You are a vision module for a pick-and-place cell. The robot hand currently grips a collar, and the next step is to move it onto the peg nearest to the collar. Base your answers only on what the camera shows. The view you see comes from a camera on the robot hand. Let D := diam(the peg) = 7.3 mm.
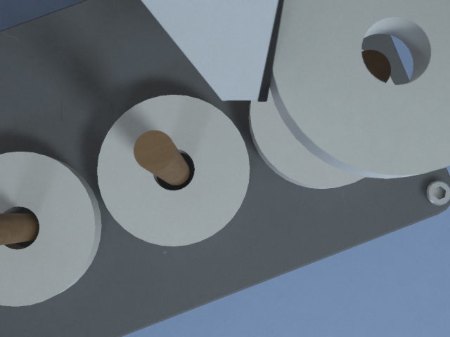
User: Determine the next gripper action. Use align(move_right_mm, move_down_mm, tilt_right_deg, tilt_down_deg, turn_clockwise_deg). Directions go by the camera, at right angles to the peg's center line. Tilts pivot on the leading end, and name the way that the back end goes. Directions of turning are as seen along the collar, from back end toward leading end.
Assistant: align(0.0, -0.9, 0, 0, 0)
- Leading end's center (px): [381, 64]
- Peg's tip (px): [370, 69]
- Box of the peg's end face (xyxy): [350, 49, 391, 89]
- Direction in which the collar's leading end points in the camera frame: [0.00, 0.09, 1.00]
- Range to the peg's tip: 9.6 cm
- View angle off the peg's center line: 23°
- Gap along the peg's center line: 6 mm
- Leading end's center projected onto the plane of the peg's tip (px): [371, 73]
